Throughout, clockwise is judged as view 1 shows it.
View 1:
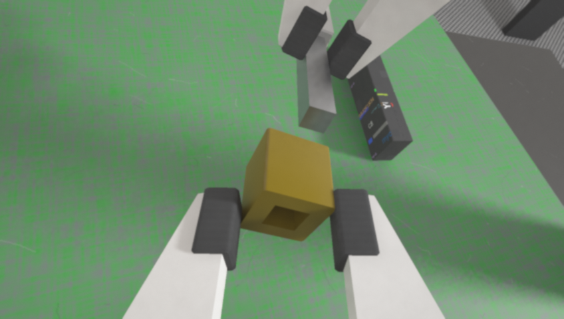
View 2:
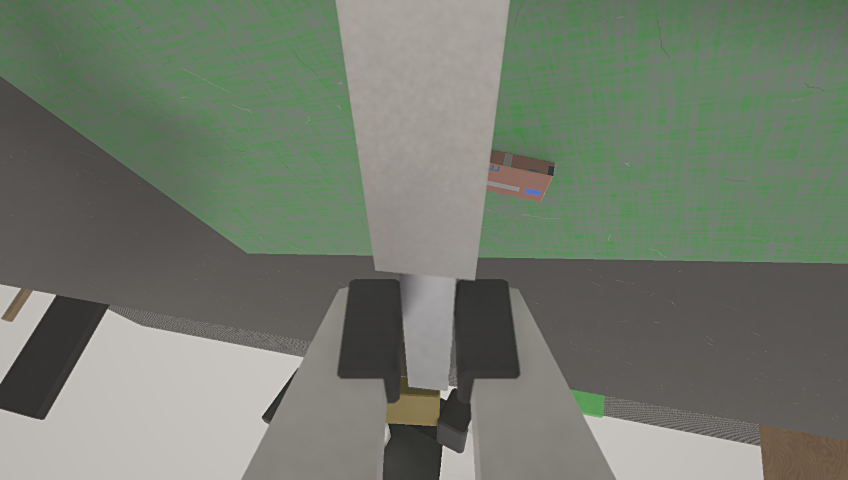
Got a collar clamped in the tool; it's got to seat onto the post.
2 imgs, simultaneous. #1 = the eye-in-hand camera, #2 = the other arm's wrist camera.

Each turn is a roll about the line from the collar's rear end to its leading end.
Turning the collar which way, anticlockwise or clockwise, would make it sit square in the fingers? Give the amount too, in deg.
23.6 deg anticlockwise
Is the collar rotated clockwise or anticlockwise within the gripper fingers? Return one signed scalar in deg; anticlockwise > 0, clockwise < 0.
-23.6
